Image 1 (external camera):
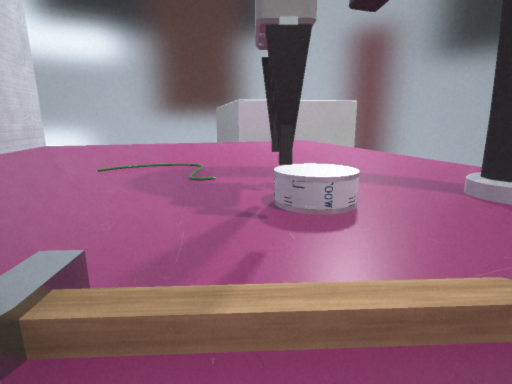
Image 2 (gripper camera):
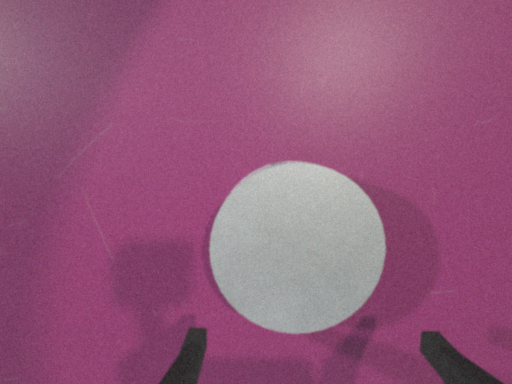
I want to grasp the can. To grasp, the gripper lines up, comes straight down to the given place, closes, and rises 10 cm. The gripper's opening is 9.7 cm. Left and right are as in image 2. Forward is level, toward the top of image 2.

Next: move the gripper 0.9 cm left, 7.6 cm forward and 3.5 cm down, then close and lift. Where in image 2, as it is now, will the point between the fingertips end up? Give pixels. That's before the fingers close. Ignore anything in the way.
(289, 168)

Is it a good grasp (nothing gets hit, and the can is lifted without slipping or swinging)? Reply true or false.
false

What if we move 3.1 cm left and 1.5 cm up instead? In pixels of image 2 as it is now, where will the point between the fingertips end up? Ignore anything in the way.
(243, 360)

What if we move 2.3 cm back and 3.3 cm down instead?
(302, 344)

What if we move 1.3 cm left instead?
(284, 339)

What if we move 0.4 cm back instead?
(312, 346)

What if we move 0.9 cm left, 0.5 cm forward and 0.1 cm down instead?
(292, 328)
